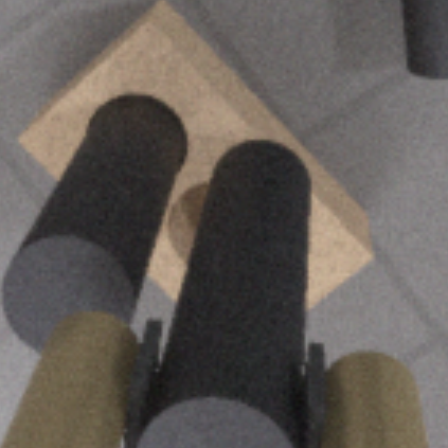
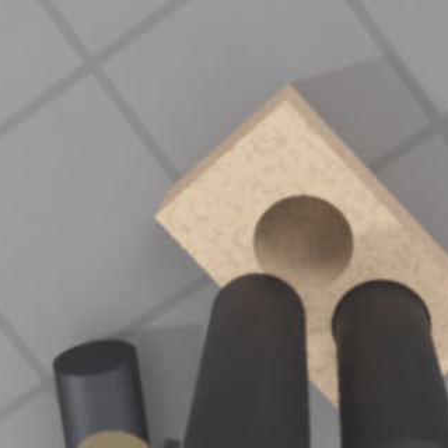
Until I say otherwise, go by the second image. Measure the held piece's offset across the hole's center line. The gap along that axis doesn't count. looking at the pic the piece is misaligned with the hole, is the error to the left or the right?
to the left

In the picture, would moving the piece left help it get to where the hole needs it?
No

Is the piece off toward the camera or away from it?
away

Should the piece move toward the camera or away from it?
toward
